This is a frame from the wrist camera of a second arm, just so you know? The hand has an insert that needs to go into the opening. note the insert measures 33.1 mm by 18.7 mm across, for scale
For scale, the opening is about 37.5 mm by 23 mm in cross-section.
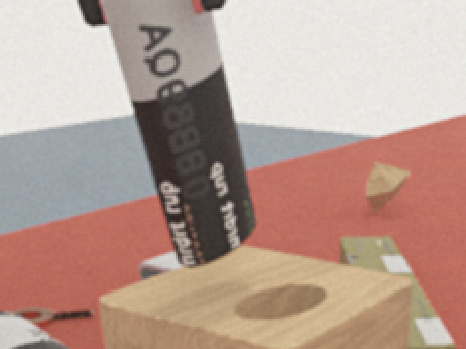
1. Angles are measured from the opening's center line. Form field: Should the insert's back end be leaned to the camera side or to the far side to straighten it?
The back end should be leaned 12.1° to the far side.
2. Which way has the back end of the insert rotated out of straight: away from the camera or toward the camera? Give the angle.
Toward the camera, 12.1°
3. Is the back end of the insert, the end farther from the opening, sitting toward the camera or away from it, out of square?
Toward the camera
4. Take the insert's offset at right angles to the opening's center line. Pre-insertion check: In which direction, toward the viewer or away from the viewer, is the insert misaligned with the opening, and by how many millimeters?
Away from the viewer, 13 mm
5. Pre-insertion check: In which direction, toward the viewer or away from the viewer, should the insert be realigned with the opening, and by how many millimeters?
Toward the viewer, 13 mm
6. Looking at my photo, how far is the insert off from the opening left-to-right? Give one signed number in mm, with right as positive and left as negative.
-19 mm
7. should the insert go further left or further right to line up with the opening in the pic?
further right
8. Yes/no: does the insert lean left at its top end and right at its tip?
yes
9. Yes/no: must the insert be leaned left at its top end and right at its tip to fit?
no
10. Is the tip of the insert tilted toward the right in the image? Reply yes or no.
yes
